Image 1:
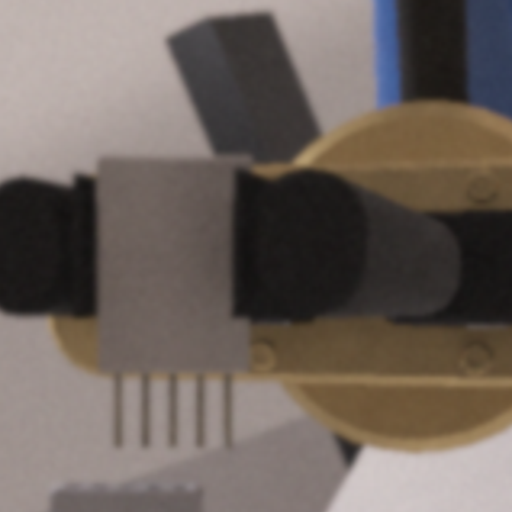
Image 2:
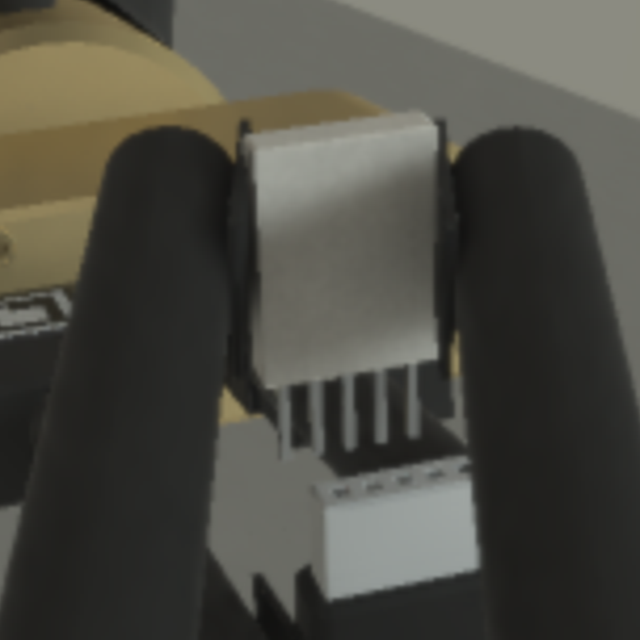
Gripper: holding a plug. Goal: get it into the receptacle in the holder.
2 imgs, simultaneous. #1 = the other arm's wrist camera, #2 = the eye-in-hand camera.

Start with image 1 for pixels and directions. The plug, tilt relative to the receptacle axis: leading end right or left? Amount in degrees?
0.0°

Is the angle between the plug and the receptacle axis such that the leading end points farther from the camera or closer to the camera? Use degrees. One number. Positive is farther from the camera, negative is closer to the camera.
0.0

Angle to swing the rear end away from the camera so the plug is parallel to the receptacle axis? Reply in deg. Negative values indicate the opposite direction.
0.0

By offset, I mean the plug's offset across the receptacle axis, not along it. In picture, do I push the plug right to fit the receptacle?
No

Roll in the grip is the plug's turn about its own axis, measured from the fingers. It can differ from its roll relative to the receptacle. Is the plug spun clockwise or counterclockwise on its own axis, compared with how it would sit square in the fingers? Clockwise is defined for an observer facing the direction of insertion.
Counterclockwise

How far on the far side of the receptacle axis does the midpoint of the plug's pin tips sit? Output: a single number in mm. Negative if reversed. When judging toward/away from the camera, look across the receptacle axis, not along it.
-0.1
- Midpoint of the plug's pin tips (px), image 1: (172,447)
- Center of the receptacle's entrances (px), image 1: (126,486)
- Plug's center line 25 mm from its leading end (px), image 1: (174,172)
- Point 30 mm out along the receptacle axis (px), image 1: (127,158)
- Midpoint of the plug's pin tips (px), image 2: (349,446)
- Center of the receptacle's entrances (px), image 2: (403,479)
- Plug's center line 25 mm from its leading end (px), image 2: (340,147)
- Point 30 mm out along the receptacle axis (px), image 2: (395,124)
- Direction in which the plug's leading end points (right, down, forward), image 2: [0.04, 0.95, 0.31]
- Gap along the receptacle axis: 3.8 mm
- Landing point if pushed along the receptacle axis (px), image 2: (350,489)
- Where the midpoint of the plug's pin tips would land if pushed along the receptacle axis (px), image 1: (172,487)
